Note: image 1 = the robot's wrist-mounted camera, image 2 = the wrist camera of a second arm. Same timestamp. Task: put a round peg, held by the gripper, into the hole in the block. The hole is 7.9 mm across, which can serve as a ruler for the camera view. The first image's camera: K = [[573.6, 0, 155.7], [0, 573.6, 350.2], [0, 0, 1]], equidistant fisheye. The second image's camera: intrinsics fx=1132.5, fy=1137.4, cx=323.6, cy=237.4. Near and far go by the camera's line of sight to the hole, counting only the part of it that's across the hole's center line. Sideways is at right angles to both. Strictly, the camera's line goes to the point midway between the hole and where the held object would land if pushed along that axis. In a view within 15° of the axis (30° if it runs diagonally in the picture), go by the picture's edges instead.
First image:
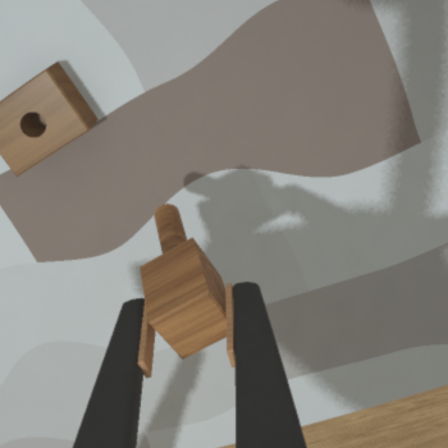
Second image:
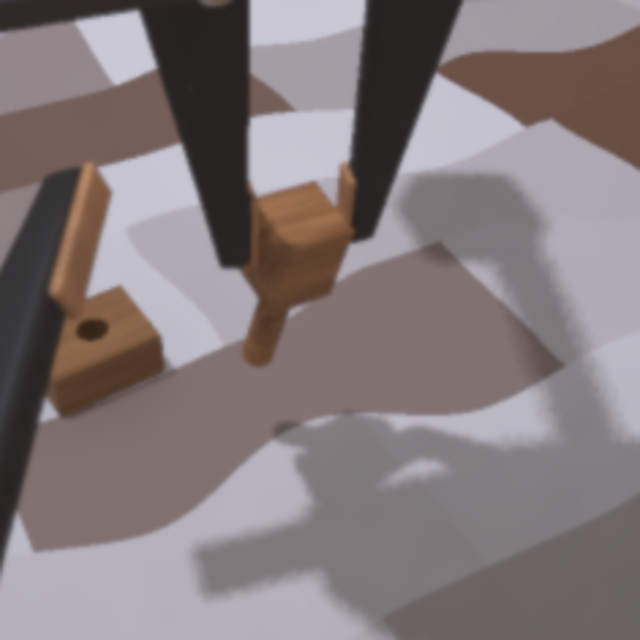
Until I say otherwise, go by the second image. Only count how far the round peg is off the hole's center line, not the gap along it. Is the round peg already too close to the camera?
Yes

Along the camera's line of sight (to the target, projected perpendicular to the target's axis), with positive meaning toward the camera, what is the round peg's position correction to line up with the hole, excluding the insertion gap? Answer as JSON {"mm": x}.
{"mm": -26.2}

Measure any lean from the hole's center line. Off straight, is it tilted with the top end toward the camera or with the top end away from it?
Top toward

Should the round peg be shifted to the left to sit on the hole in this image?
Yes

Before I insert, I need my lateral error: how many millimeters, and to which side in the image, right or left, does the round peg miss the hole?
36.2 mm, right

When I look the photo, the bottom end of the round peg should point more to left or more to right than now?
right

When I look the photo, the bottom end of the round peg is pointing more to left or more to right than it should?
left
